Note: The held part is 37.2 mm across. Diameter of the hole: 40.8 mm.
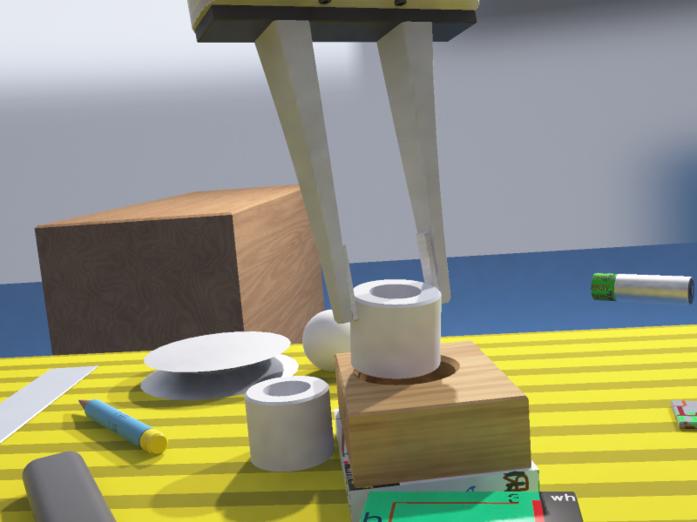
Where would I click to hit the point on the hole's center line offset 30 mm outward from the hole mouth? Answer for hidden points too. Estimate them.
(401, 297)

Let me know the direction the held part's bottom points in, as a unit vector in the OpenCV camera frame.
[0.01, 0.97, 0.25]

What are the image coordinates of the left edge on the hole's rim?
(357, 370)

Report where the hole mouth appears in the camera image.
(406, 367)

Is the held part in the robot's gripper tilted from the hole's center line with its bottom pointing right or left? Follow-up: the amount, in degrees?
left, 4 degrees

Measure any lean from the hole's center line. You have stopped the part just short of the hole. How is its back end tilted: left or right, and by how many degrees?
Right, 4°

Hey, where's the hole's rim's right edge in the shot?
(455, 364)

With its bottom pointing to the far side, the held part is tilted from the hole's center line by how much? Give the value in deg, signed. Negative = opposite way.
6

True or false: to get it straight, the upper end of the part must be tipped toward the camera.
False

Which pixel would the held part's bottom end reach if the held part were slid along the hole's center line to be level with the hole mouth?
(395, 369)

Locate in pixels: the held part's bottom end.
(395, 360)

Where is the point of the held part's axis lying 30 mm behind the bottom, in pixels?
(395, 291)
